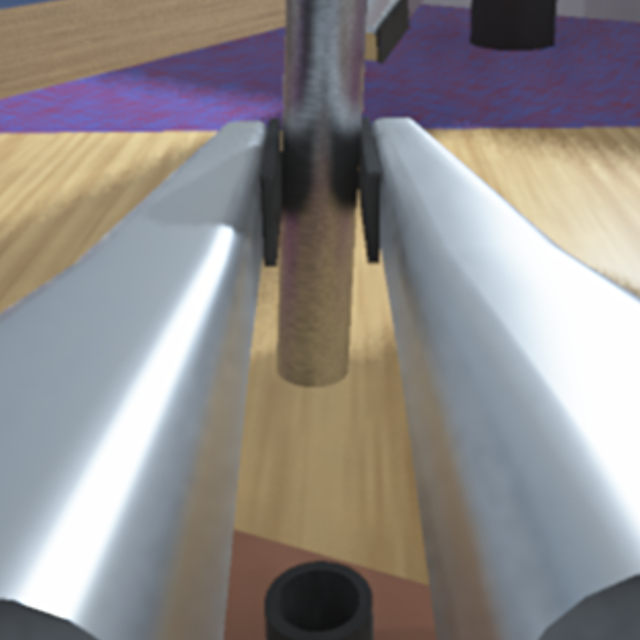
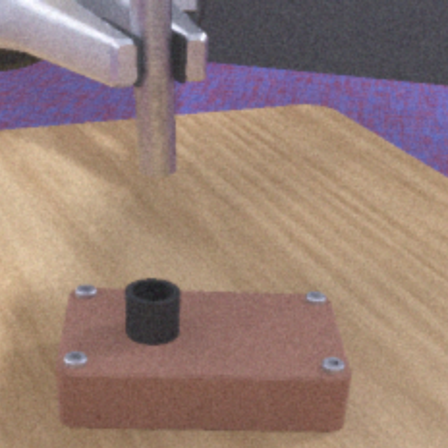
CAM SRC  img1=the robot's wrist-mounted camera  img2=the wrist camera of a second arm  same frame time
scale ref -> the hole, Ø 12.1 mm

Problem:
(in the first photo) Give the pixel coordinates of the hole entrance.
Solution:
(318, 599)
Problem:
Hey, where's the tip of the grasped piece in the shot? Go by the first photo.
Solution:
(312, 368)
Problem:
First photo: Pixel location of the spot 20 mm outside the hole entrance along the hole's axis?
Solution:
(315, 482)
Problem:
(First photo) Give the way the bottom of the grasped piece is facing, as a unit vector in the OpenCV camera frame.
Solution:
[-0.05, 0.95, 0.29]
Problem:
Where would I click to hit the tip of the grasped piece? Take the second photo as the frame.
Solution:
(157, 169)
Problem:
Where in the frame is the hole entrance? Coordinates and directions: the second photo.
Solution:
(152, 290)
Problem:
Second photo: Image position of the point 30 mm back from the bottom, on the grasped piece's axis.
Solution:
(152, 49)
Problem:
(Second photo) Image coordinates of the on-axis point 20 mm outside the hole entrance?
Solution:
(153, 225)
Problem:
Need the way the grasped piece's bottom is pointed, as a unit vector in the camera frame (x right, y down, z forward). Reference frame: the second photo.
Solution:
[-0.01, 0.79, 0.62]
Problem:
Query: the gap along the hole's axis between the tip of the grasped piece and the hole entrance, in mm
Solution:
36.6 mm
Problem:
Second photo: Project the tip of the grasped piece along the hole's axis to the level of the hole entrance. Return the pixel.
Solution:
(156, 294)
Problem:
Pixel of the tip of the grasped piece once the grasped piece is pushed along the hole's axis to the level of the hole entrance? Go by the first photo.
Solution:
(318, 586)
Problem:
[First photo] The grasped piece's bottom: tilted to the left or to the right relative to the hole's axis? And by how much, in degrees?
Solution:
Left, 3 degrees
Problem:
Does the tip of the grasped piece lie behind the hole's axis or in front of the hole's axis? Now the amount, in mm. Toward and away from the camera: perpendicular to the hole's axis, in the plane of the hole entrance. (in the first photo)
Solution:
Behind, 2.5 mm
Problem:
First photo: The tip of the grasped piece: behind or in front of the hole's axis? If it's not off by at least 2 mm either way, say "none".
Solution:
Behind
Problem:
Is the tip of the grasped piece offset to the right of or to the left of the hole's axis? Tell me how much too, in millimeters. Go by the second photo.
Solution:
Right, 1.1 mm
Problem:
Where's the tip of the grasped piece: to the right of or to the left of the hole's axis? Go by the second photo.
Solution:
Right
